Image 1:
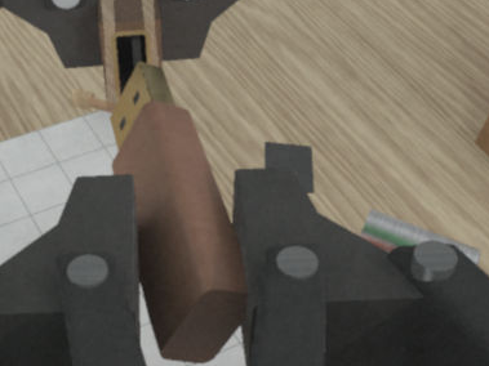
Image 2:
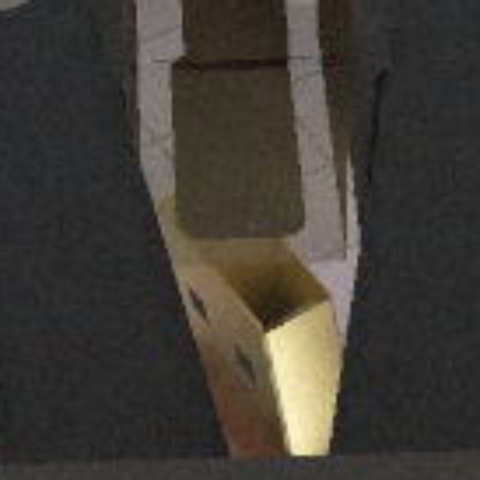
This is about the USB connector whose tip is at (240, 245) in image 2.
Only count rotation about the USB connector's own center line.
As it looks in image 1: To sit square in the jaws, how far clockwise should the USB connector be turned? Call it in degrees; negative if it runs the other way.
-28
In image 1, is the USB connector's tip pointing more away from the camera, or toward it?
away
